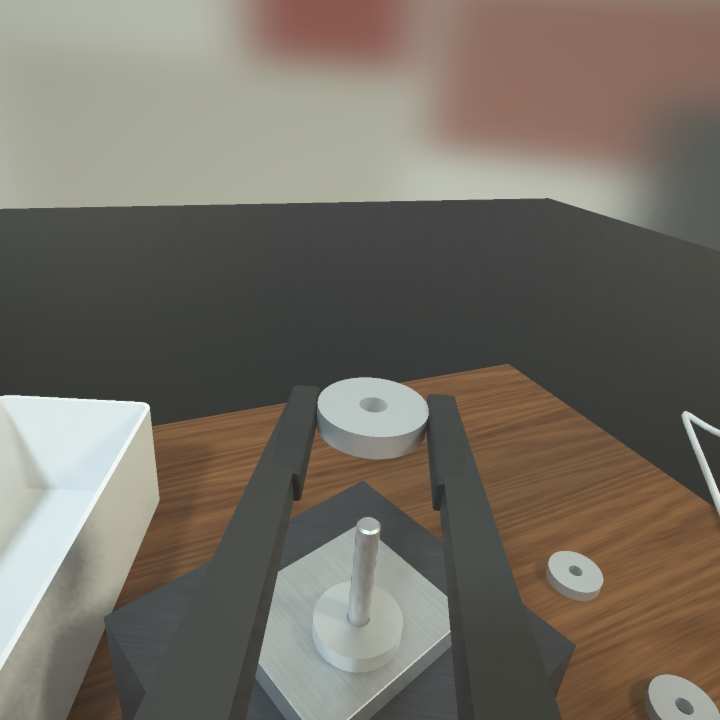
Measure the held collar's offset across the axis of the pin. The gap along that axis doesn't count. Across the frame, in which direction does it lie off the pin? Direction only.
left

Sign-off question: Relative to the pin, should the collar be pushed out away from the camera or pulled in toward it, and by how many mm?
In toward the camera, 1.2 mm

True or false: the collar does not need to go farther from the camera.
True

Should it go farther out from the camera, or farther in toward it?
Farther in toward the camera, 1.2 mm.
